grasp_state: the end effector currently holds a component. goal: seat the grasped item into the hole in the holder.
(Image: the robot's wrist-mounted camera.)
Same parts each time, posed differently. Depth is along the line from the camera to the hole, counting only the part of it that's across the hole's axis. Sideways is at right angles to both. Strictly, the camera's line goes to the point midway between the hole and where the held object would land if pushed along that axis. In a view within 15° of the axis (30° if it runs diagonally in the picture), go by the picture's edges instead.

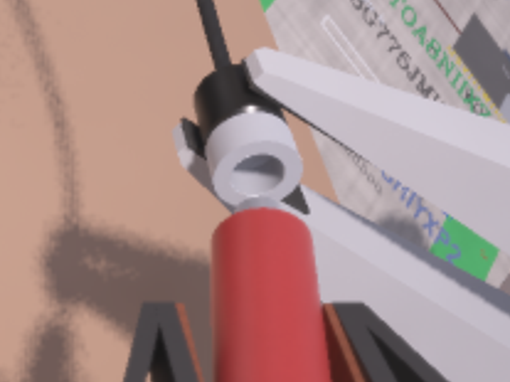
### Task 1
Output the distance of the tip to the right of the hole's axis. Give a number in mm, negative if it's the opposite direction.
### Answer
-1.6

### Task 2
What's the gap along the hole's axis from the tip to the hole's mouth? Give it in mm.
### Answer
9.4 mm

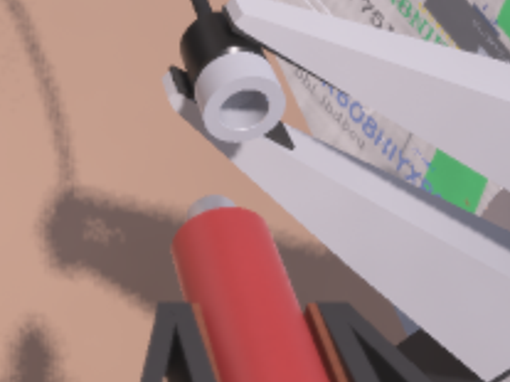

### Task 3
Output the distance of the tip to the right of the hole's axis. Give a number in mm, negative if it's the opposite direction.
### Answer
-10.6

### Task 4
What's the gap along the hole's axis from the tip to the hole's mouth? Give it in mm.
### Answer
25.1 mm

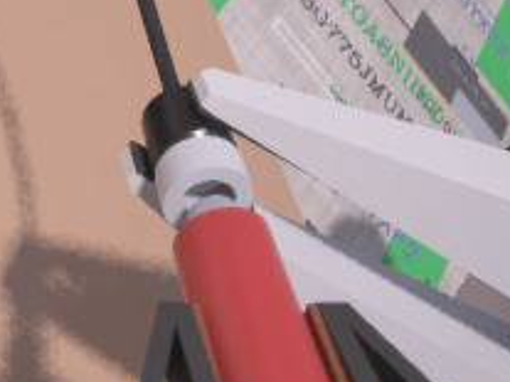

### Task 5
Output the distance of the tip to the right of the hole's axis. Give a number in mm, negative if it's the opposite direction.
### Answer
0.0

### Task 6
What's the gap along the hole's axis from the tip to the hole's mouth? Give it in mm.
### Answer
2.6 mm

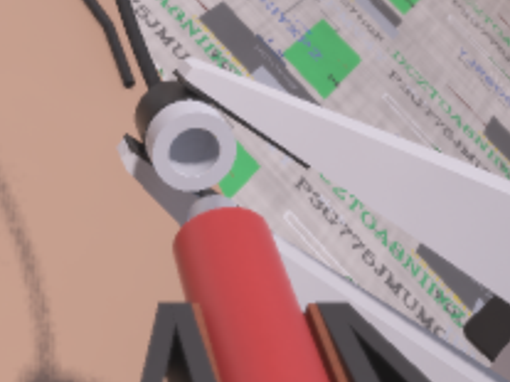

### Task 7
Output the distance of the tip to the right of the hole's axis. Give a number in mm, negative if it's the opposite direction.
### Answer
-2.5

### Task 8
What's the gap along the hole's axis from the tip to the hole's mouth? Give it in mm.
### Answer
16.1 mm

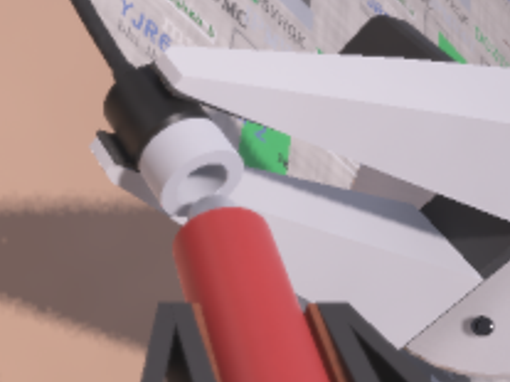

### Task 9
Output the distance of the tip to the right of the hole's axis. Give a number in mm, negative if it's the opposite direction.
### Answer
-1.3

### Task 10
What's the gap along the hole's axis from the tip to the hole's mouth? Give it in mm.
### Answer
3.8 mm

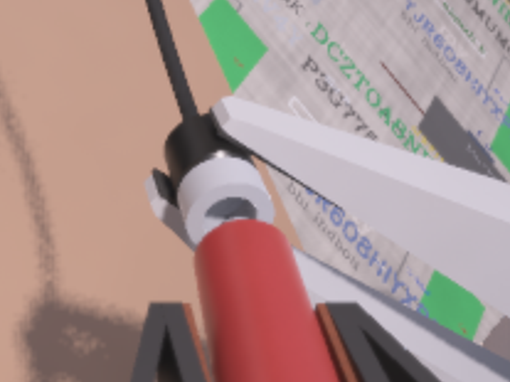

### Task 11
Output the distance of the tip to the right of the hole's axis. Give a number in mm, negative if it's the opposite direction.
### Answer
-0.1

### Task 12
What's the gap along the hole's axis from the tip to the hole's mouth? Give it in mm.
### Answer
4.7 mm
